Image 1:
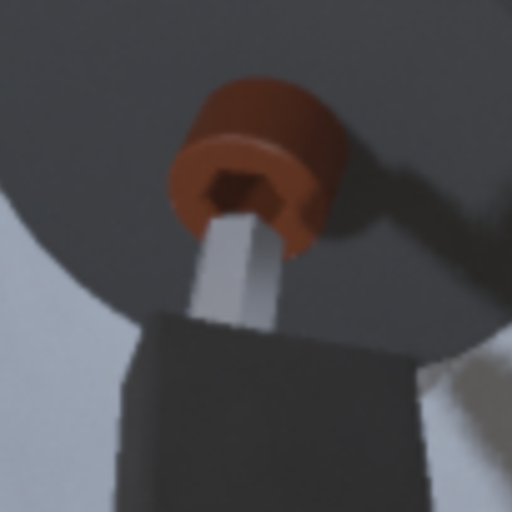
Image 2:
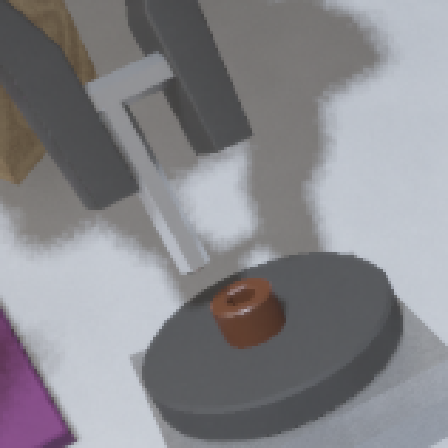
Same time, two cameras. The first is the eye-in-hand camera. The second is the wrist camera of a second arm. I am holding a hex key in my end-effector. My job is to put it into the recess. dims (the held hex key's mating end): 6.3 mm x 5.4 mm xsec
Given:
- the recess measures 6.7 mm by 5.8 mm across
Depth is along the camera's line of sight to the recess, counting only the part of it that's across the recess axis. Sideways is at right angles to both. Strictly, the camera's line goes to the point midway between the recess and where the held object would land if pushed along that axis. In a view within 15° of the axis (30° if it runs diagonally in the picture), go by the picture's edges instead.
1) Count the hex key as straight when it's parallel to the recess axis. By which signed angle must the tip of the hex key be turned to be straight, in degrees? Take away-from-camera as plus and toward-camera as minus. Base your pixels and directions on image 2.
+9°
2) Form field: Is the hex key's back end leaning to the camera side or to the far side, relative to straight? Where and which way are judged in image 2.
The back end leans 9° to the far side.
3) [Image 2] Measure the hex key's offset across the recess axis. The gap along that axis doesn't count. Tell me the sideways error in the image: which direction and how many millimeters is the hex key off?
Left, 5.5 mm
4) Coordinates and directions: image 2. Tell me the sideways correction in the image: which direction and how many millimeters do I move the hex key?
Right, 5.5 mm
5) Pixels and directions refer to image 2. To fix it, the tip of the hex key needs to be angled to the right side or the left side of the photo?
It needs to be angled to the left side.
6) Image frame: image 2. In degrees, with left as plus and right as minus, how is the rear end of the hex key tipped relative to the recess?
+2°
